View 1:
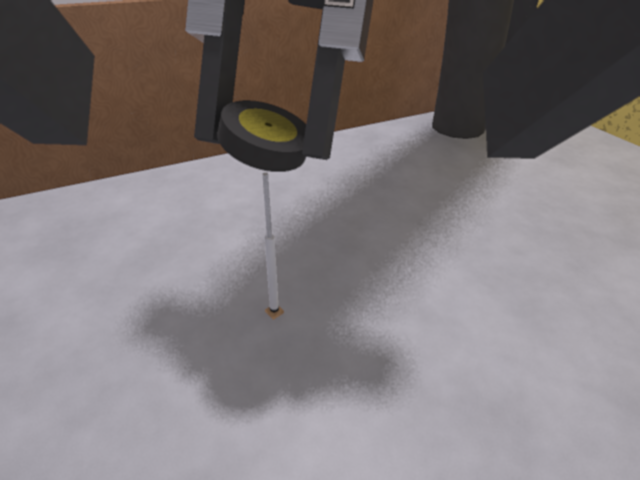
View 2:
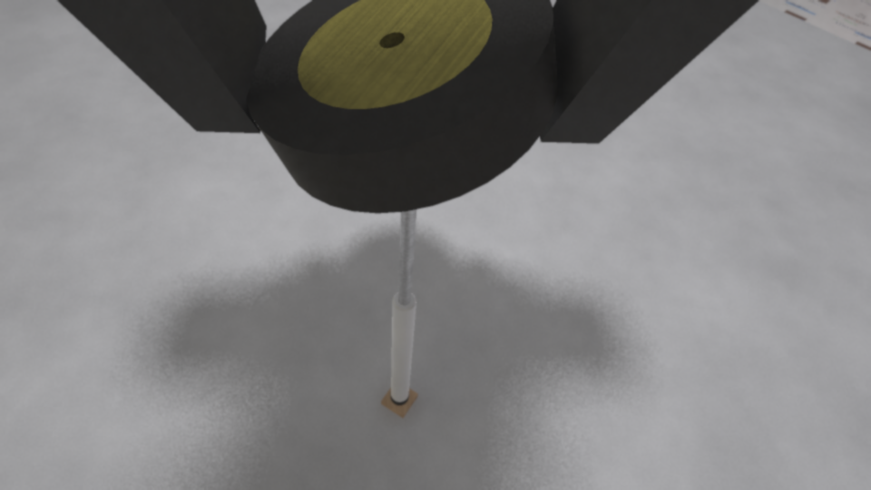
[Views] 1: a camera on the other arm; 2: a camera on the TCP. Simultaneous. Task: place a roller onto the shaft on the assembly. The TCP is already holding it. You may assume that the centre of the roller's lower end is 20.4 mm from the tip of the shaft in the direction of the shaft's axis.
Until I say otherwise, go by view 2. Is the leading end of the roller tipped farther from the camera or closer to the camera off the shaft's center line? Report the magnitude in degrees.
Farther, 2°

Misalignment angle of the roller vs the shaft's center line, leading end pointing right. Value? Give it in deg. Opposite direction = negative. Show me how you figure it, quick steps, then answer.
Leading end at (414, 105)
10 mm back along its center line: (399, 63)
If it were straight, that would be at (416, 61)
The difference has a component of 16.7 px left
At about 5.44 px/mm, that's 16.7 / 5.44 = 3.1 mm
Its top leans asin(3.1 / 10) = 18° that way, so its leading end points right
Final answer: 18

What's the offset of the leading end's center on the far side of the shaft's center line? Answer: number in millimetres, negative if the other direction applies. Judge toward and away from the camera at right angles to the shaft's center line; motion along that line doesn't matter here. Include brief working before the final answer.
View 2: leading end at (414, 105), shaft at (410, 180)
View 1: leading end at (262, 145), shaft at (265, 173)
Let g be the gap along the axis, d the offset away from view 2's camera, and s the offset to the right in view 2
s ≈ 0.1 mm
In view 2 it looks 14.9 mm out along the axis: 0.7 g + 0.71 d = 14.9
In view 1 it looks 17.5 mm out along the axis: 0.87 g - 0.45 d + 0.2 s = 17.5
Solving: g = 20.5 mm, d = 0.8 mm
Final answer: 0.8

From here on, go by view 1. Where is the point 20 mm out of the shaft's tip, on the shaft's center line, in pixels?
(263, 145)

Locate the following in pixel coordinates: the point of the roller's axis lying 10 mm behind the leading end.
(266, 131)

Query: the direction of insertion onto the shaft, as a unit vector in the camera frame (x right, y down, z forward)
[-0.02, 0.79, 0.62]

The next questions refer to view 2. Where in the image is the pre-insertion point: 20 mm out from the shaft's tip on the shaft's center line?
(413, 109)

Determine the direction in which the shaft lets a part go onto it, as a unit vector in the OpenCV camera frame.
[-0.07, 0.61, 0.79]

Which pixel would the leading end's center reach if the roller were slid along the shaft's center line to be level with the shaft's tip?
(410, 178)

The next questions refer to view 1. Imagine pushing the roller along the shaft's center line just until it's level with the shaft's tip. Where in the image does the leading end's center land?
(264, 174)
